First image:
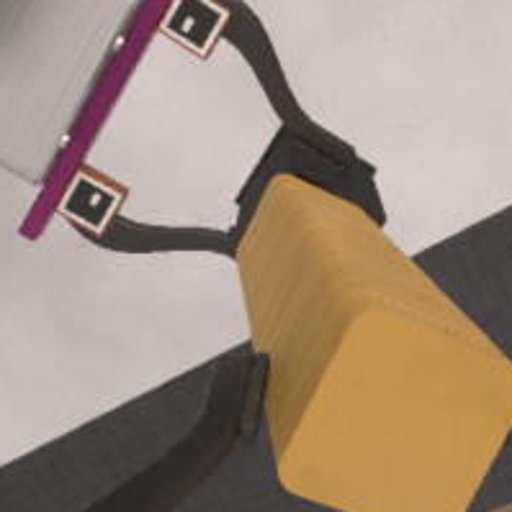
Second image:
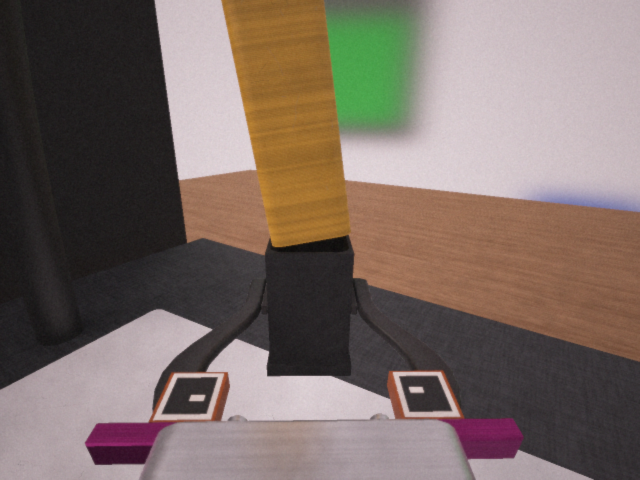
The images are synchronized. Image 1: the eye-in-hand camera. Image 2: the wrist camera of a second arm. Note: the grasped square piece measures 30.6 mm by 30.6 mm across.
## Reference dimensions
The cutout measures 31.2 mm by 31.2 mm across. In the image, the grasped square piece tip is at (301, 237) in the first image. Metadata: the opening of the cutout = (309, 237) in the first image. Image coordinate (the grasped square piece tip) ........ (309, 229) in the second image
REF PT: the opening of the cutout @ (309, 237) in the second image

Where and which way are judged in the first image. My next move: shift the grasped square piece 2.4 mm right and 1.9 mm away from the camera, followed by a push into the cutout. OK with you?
Not yet. Swing the grasped square piece's tail end 7° left and 7° away from the camera, pivoting on its tip. Twist it 5° clockwise, as seen from its tail end. Then make that move, and guide it straight in.

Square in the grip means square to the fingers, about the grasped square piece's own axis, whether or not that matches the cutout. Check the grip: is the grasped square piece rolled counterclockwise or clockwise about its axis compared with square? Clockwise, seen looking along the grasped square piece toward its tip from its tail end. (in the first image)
clockwise

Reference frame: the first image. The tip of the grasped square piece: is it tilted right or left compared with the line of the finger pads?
left

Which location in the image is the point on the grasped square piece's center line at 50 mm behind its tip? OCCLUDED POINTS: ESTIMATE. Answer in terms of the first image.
(327, 285)

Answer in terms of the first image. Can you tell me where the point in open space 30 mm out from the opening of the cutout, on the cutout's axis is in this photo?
(311, 276)

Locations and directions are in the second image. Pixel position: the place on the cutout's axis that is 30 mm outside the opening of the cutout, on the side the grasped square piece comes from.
(310, 166)

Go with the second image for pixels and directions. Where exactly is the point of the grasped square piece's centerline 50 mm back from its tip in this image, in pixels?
(288, 99)

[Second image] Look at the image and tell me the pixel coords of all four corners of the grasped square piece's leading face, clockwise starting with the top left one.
(273, 224), (339, 213), (353, 234), (271, 248)

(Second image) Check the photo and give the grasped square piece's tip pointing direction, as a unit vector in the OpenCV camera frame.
[0.14, 0.93, 0.34]

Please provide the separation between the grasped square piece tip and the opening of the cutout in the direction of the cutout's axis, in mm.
4.8 mm

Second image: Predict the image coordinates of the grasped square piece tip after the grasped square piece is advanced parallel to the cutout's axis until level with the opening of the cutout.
(309, 239)

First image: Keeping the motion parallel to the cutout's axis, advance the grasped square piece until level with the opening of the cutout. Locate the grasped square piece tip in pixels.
(301, 232)

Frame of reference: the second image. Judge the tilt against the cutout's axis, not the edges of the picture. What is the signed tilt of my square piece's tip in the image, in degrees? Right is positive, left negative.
9°

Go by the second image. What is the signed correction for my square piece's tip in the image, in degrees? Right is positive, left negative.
-9°

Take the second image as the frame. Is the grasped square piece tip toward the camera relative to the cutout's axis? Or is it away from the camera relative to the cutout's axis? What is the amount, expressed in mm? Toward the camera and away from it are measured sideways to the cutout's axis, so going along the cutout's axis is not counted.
toward, 3.1 mm

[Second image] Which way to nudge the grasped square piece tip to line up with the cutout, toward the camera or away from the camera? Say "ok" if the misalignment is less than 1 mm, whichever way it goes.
away

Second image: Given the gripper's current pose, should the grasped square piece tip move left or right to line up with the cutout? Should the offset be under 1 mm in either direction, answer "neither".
neither
